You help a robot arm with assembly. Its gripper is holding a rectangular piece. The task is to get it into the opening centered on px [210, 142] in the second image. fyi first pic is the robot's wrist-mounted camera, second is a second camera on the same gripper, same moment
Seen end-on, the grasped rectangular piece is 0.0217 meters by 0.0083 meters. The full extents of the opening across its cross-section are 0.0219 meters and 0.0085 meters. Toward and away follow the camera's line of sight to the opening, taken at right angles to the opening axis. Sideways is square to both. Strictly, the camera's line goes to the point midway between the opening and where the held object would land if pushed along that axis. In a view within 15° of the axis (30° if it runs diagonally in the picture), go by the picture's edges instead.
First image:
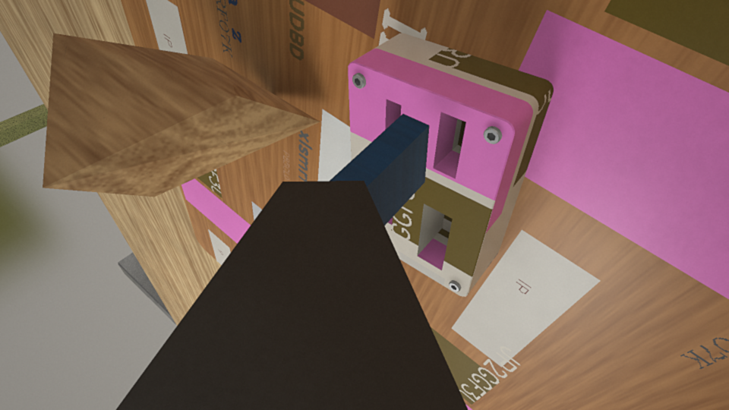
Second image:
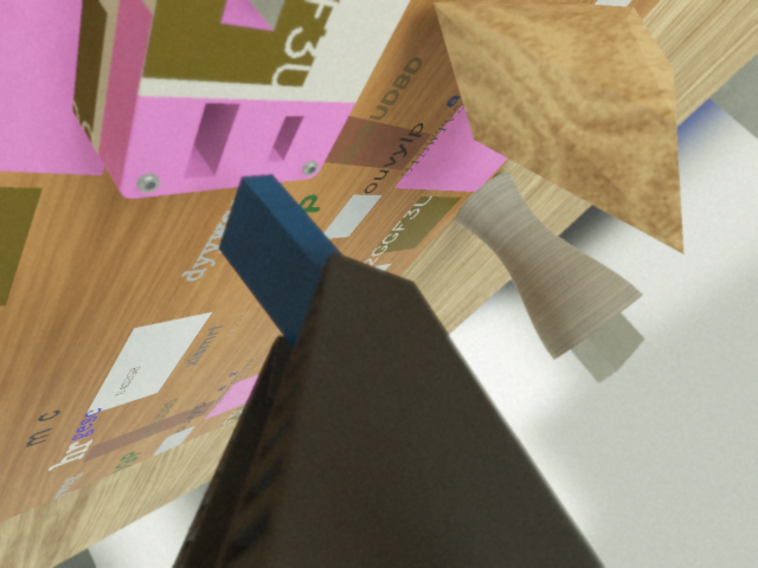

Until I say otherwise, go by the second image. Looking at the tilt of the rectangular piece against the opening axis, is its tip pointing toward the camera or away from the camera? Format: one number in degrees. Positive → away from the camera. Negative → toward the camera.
+4.5

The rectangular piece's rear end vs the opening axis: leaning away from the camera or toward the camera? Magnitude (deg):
toward, 4.5°

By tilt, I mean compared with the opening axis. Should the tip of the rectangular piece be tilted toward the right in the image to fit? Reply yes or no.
yes

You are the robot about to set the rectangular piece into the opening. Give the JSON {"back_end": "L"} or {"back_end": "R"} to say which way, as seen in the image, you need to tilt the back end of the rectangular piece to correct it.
{"back_end": "L"}

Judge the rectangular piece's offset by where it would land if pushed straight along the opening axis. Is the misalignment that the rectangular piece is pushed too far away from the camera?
Yes

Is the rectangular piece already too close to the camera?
No

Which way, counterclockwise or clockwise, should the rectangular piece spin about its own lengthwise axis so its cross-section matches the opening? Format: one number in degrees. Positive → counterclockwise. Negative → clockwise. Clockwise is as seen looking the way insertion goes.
+1.2
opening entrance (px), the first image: [448, 146]
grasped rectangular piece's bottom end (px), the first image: [414, 149]
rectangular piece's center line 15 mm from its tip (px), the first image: [382, 182]
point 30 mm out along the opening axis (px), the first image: [390, 200]
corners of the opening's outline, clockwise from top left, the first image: [440, 111], [466, 122], [455, 178], [433, 168]
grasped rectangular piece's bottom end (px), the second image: [244, 212]
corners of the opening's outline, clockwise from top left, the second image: [205, 102], [240, 103], [215, 176], [183, 178]
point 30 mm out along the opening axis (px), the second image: [277, 238]
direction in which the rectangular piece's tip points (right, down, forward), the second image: [-0.62, -0.70, 0.35]
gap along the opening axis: 16 mm
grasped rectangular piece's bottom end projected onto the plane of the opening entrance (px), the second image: [212, 165]
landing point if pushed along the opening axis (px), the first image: [444, 123]
